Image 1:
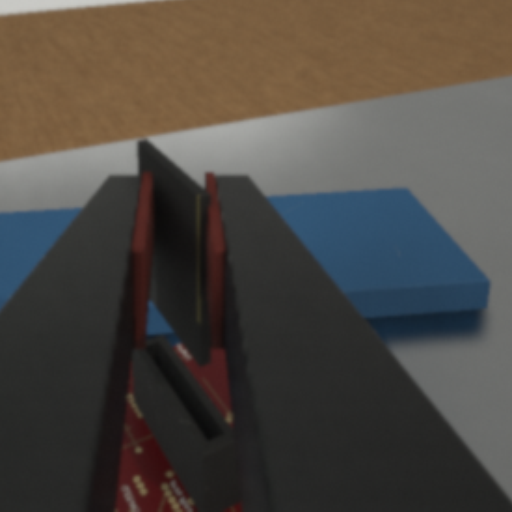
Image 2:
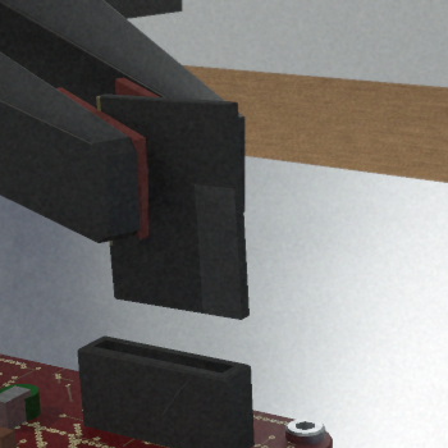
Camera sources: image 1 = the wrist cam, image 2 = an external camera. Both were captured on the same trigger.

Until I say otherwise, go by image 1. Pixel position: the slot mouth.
x=181, y=386
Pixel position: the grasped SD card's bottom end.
x=173, y=324
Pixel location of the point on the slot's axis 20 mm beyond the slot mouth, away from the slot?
x=179, y=290
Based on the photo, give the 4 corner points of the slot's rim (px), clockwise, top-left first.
x=143, y=347, x=159, y=341, x=225, y=433, x=207, y=441
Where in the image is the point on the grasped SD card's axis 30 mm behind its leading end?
x=171, y=175
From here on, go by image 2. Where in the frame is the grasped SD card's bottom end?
x=180, y=307
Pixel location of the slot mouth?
x=161, y=355
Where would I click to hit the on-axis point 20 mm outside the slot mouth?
x=153, y=233
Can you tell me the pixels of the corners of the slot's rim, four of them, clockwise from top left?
x=93, y=346, x=105, y=339, x=234, y=365, x=222, y=373
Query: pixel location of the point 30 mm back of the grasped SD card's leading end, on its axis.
x=165, y=112
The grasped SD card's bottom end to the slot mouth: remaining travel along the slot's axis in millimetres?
9.3 mm
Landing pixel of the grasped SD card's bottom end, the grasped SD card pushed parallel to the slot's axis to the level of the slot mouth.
x=183, y=364
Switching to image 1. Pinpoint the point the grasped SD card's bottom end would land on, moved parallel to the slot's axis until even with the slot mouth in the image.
x=174, y=366
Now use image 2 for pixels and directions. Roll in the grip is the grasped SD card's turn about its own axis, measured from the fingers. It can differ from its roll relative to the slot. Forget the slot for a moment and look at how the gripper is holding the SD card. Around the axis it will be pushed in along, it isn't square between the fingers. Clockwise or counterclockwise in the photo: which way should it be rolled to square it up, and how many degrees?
clockwise, 27 degrees
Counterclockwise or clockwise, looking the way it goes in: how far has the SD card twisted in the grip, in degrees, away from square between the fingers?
counterclockwise, 27 degrees
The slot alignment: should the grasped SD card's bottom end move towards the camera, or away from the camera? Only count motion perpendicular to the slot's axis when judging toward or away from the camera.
Away
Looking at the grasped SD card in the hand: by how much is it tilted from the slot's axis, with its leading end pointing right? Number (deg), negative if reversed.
1
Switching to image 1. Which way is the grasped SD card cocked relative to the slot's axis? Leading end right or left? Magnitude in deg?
0°
